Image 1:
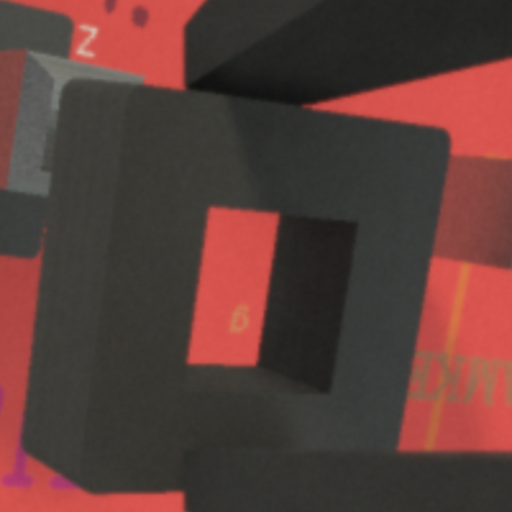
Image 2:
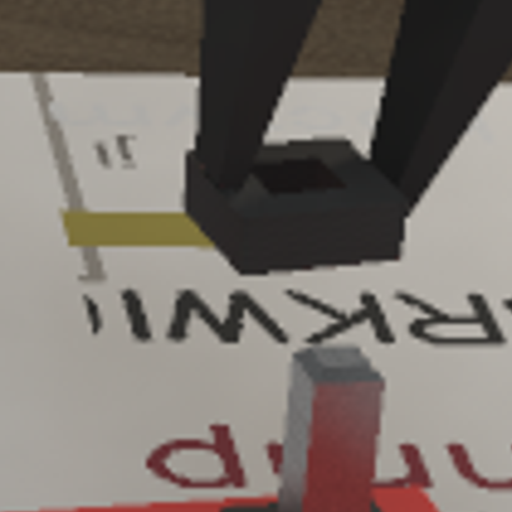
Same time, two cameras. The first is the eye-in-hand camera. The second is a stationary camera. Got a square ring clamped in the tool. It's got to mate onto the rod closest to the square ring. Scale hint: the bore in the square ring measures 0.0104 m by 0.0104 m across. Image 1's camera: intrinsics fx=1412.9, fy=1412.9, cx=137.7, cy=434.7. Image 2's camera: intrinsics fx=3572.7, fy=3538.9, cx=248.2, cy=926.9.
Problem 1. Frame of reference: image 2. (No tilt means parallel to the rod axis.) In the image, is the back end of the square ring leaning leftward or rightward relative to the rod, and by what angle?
Leftward, 2°
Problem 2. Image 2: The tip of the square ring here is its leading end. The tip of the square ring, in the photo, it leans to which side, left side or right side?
right
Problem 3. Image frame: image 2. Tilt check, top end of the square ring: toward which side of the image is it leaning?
Left
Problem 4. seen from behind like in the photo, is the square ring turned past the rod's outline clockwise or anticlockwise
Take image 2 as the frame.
anticlockwise
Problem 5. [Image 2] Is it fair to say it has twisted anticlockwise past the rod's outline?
Yes
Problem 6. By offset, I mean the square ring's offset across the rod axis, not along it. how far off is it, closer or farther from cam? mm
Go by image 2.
closer, 3.1 mm
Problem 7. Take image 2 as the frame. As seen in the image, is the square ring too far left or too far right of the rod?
Too far left
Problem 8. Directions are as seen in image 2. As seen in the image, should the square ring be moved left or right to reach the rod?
Right
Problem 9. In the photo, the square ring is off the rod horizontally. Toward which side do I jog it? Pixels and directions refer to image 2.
The right side
